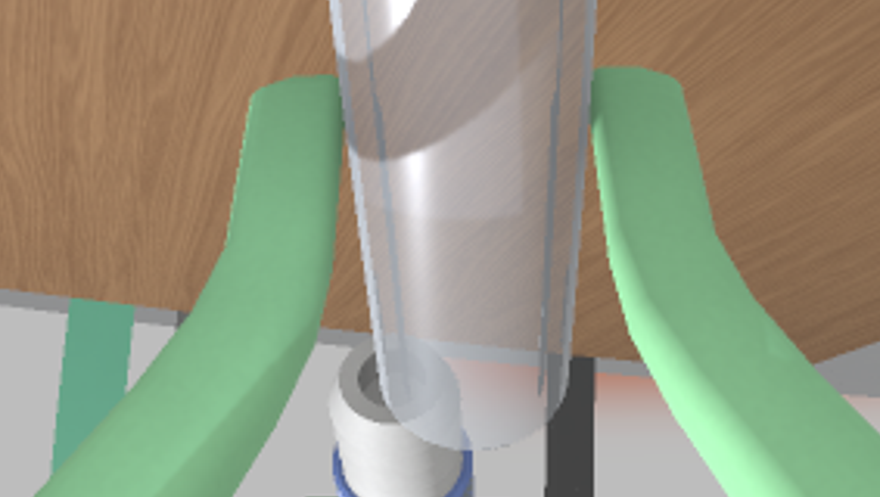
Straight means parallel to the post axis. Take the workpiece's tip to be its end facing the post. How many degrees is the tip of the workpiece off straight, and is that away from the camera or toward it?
4°, toward the camera
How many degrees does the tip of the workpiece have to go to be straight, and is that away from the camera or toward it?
4°, away from the camera
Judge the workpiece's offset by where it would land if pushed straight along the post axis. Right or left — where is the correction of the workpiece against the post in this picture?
Left
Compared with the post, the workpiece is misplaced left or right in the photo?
Right
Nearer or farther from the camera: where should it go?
farther
